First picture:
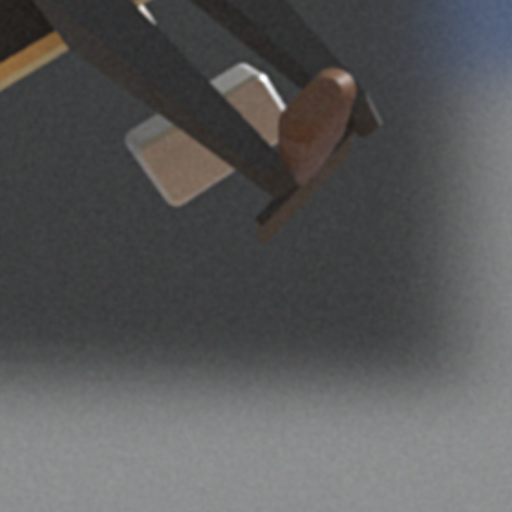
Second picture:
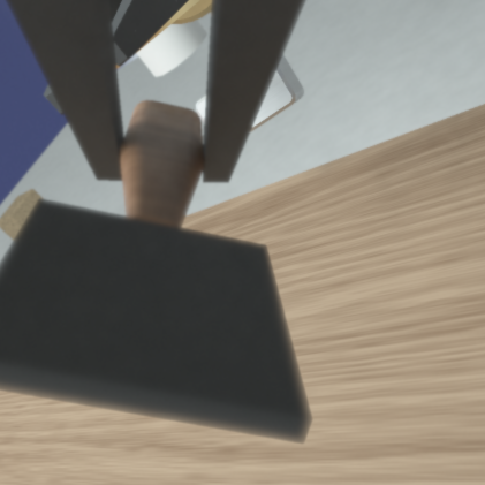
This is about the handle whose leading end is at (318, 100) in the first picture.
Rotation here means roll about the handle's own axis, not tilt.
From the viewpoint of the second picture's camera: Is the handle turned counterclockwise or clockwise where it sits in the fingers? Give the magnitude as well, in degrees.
11° clockwise
